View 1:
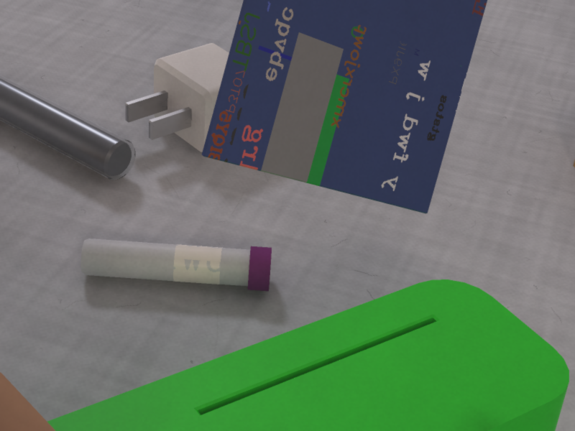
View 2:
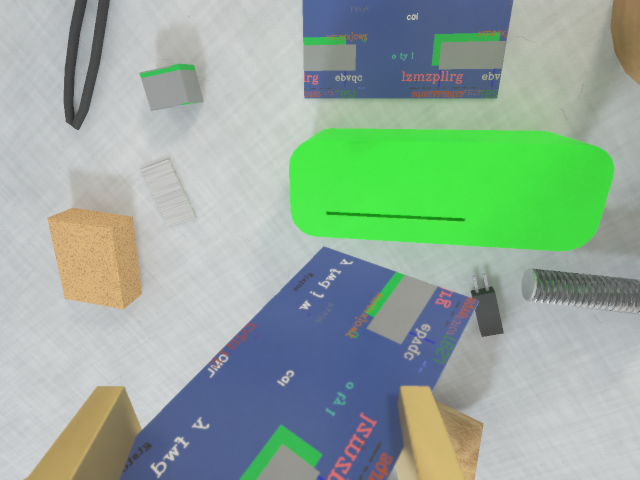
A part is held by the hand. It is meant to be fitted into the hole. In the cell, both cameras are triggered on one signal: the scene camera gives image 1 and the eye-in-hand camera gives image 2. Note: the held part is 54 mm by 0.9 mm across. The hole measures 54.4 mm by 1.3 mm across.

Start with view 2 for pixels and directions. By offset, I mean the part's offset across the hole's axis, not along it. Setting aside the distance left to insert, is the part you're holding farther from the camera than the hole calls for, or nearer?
Farther
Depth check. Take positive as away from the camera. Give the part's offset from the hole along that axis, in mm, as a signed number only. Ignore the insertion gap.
+6
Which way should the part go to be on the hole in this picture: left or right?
right
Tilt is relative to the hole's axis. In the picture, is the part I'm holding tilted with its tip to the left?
No
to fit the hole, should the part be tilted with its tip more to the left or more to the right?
left
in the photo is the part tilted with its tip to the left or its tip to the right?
right
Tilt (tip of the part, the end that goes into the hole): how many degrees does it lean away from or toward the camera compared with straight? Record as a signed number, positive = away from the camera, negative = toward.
-18°
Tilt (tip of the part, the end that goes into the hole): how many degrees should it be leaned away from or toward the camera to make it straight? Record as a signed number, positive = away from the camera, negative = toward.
18°
